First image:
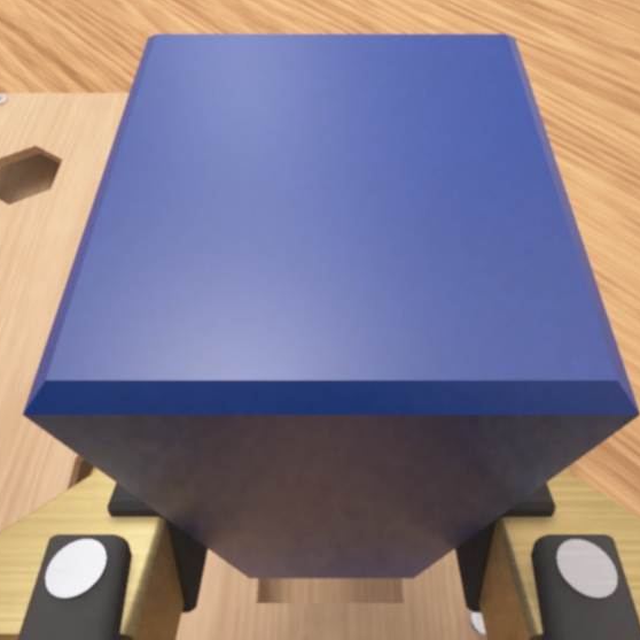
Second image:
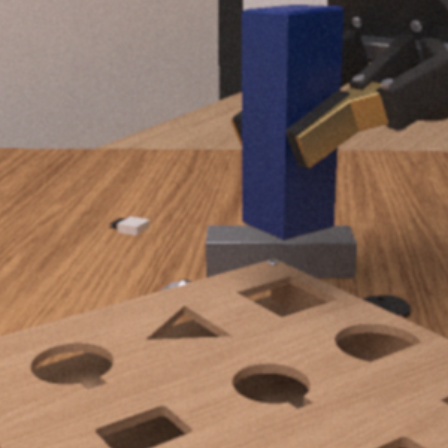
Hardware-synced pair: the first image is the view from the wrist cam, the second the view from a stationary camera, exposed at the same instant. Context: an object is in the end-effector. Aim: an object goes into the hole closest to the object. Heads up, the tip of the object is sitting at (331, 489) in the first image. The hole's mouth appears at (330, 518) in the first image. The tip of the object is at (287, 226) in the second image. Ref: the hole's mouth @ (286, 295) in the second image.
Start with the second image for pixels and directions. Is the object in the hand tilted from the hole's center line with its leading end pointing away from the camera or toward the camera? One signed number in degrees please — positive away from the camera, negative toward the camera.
0
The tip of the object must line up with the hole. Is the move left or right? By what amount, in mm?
0 mm
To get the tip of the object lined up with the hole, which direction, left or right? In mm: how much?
0 mm
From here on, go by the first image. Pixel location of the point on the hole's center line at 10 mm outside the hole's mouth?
(330, 511)
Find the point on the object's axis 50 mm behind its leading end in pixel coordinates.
(331, 403)
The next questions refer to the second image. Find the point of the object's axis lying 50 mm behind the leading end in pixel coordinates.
(289, 114)
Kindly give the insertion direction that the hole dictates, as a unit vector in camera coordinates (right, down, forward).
[0.05, 0.94, 0.33]
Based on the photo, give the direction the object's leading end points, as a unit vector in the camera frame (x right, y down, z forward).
[0.04, 0.94, 0.33]
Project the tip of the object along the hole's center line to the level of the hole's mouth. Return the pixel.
(286, 295)
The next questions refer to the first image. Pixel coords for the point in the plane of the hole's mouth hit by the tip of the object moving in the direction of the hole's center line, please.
(331, 518)
